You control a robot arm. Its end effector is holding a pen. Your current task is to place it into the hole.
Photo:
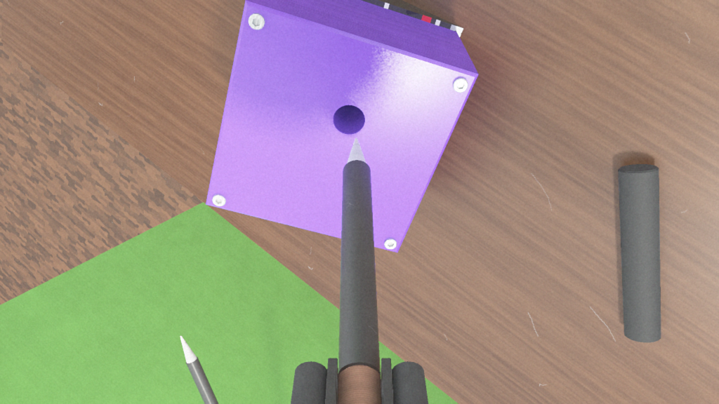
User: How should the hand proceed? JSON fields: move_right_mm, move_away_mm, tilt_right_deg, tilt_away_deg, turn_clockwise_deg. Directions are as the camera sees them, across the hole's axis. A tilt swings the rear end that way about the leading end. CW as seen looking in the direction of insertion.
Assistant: {"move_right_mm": -3.1, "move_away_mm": -6.5, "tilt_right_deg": -1, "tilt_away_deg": -4, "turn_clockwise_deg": 0}

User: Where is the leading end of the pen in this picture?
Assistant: (356, 139)

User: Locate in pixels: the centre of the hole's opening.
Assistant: (349, 119)

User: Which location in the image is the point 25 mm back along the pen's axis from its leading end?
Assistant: (356, 174)

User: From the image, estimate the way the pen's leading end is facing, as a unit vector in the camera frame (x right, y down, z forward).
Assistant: [-0.01, -0.61, 0.79]

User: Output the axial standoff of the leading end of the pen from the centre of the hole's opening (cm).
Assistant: 0.38

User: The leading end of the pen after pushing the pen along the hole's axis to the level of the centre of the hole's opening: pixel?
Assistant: (356, 134)

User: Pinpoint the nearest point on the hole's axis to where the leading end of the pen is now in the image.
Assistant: (348, 123)
